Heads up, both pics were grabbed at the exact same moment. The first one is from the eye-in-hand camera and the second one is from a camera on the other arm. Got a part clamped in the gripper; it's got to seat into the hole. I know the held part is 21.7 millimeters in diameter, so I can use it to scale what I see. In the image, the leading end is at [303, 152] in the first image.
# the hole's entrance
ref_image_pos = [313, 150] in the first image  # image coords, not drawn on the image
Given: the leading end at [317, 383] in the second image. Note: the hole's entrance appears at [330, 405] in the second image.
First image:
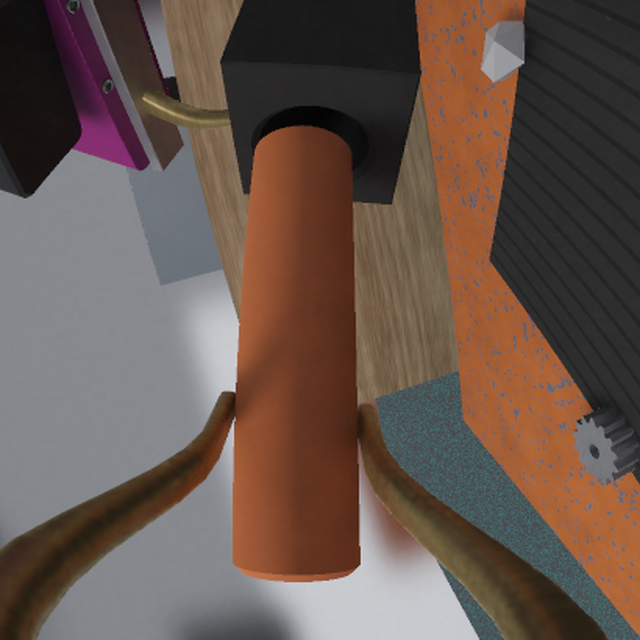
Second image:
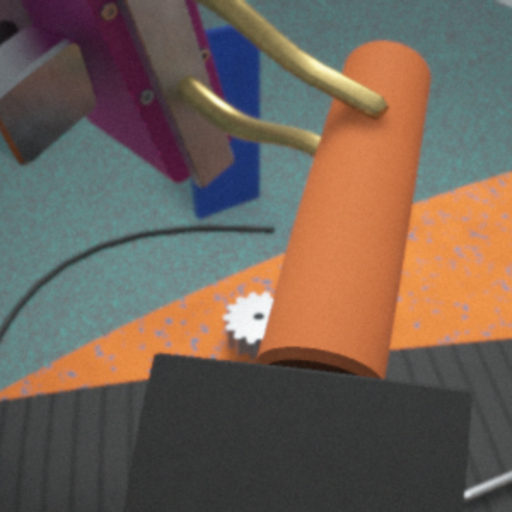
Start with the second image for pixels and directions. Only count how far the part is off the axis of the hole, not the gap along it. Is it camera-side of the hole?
Yes.
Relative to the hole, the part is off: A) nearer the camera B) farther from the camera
A
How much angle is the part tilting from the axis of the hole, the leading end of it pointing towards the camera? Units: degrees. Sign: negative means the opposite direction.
+4
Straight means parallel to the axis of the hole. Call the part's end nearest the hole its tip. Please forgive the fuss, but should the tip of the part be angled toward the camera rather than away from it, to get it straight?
No
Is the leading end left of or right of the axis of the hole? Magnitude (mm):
2.6 mm left
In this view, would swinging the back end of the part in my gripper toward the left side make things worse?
No
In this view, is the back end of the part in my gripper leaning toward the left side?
No
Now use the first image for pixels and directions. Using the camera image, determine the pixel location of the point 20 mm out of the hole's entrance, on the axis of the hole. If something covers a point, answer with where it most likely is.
[304, 223]
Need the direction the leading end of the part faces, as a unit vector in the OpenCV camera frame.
[-0.02, -0.91, 0.42]
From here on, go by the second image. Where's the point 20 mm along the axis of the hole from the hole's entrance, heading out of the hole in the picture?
[345, 298]
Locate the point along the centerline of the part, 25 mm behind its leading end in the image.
[344, 260]
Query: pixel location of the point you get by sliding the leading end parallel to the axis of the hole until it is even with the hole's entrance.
[315, 400]
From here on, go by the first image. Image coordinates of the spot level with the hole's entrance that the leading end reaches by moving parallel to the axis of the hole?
[304, 142]
